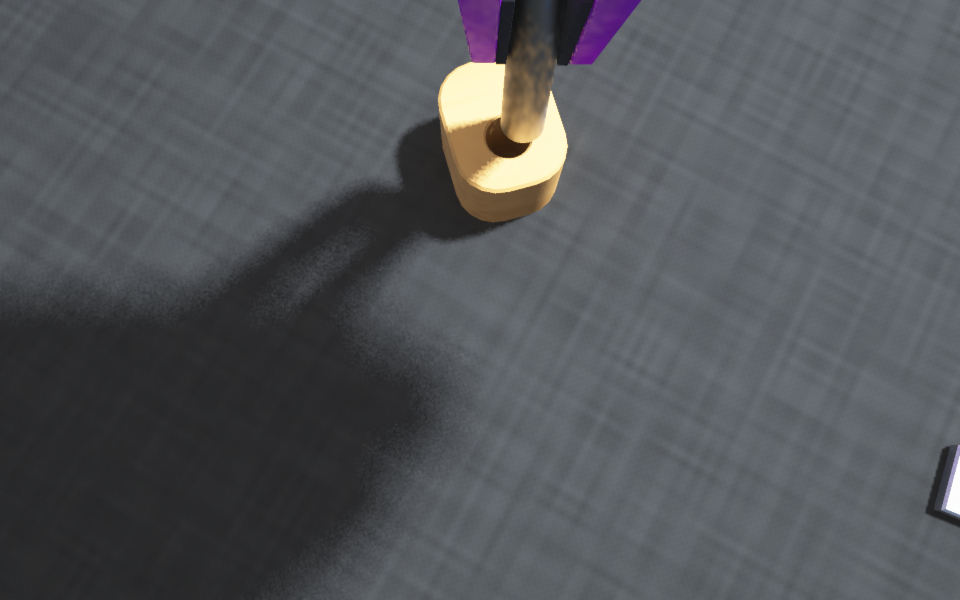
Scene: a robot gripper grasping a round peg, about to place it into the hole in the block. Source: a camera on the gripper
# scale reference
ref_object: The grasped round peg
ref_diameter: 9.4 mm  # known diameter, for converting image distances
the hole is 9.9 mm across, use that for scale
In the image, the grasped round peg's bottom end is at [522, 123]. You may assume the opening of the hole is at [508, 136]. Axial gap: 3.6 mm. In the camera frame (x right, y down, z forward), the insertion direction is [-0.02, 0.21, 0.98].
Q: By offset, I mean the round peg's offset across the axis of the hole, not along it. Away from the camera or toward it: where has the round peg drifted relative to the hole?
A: Away from it
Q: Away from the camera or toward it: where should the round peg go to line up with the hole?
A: Toward it
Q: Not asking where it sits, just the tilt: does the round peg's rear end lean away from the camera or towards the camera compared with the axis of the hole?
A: Away
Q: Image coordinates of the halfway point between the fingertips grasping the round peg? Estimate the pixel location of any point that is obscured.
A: [531, 46]
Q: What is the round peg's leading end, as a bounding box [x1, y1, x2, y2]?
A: [500, 104, 544, 142]
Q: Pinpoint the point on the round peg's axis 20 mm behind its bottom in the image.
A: [530, 66]
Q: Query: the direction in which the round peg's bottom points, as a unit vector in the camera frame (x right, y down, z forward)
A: [-0.02, 0.32, 0.95]
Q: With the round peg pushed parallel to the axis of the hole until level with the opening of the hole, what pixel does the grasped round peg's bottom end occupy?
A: [521, 130]
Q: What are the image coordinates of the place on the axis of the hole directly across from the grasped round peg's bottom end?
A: [509, 129]
